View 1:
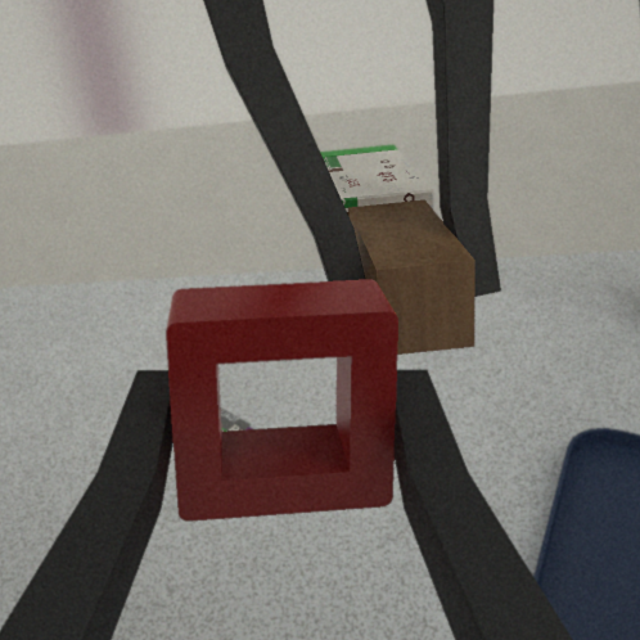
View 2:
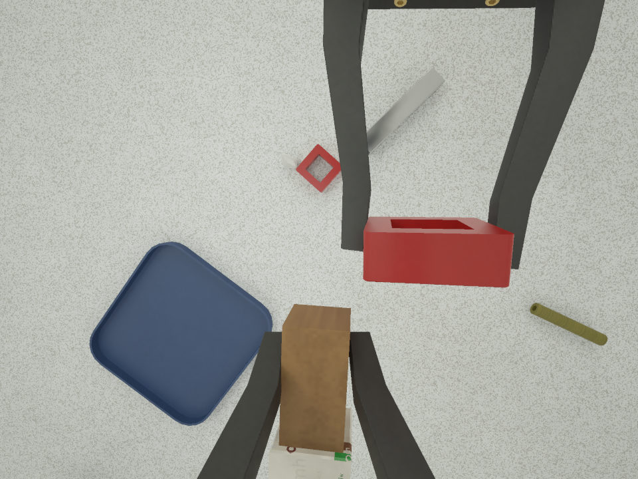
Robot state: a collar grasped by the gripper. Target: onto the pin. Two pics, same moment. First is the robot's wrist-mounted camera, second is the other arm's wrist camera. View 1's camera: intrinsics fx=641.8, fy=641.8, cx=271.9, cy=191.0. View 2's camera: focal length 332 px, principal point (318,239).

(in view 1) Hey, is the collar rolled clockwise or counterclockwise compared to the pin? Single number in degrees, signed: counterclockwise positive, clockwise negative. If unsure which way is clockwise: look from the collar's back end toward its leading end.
-5

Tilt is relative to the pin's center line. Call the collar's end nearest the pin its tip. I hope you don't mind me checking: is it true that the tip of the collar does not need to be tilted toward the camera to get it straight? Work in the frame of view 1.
No

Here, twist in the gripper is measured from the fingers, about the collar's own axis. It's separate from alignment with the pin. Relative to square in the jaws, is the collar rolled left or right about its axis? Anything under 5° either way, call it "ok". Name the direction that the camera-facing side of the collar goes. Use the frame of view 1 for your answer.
ok

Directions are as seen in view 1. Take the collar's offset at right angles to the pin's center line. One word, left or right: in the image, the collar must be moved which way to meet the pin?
right

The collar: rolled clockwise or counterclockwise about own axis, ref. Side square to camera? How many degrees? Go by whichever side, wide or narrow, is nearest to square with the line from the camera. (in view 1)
Clockwise, 7°
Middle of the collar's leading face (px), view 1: (278,376)
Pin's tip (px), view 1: (426,309)
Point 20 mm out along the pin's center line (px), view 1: (455,360)
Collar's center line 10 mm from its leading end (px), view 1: (283,406)
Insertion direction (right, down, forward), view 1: [-0.03, -0.30, 0.95]
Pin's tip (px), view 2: (319,316)
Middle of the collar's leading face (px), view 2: (425,266)
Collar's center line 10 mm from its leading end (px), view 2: (426,235)
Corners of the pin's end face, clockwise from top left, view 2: (294,303), (350,308), (350,331), (282,325)
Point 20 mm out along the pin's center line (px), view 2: (321,257)
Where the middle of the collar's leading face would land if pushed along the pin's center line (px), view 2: (420,324)
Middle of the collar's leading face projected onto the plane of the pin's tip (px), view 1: (274,325)
